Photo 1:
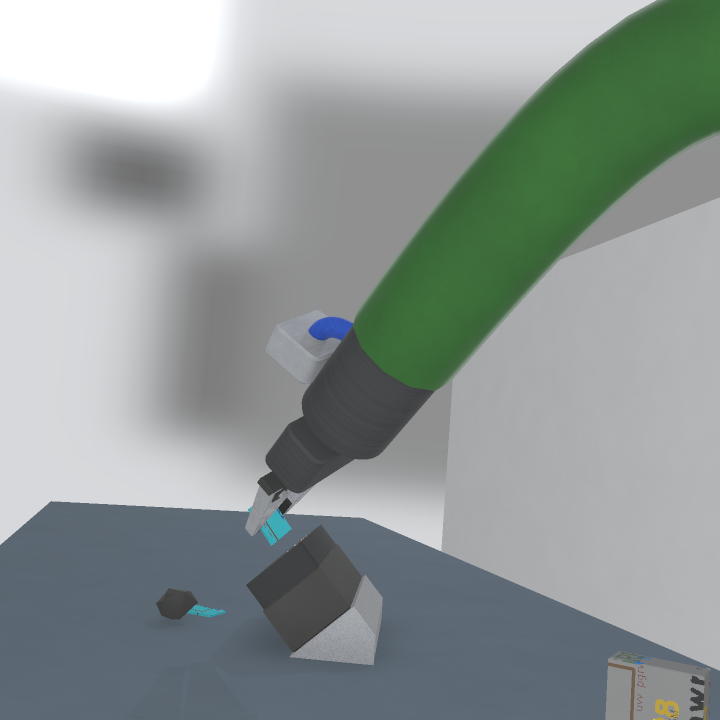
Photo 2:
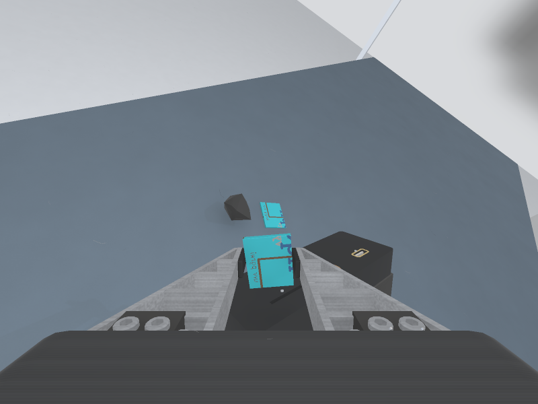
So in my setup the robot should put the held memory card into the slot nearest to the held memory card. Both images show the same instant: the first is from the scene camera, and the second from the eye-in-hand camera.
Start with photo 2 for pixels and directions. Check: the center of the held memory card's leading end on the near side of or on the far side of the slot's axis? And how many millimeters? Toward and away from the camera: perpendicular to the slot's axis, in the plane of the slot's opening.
7.9 mm to the near side
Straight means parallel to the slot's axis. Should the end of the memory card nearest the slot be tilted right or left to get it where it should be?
left
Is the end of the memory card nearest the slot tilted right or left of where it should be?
right
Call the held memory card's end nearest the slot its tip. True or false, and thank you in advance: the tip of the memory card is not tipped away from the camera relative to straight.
False
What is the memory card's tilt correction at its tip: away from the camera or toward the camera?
The tip needs 8° toward the camera.
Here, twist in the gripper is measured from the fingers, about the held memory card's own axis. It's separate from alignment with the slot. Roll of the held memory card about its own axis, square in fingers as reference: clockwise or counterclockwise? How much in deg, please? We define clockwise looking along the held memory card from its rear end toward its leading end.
1° counterclockwise
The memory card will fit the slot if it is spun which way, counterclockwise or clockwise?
counterclockwise
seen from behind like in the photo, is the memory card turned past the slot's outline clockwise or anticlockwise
clockwise
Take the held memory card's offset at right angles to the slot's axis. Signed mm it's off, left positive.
8.3 mm
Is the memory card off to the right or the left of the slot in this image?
The left
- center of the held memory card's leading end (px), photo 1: (281, 537)
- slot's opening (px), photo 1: (292, 548)
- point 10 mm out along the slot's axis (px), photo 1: (284, 537)
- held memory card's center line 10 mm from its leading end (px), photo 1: (274, 526)
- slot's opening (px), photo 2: (286, 294)
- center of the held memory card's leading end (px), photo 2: (271, 285)
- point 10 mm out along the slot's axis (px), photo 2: (286, 279)
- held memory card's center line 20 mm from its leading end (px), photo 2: (268, 255)
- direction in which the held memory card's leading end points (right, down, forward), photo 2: [0.09, 0.91, 0.41]
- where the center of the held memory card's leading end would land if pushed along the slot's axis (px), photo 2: (272, 303)
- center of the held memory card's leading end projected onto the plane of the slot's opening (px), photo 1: (290, 549)
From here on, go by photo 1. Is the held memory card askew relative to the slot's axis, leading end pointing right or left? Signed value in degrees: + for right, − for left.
-3
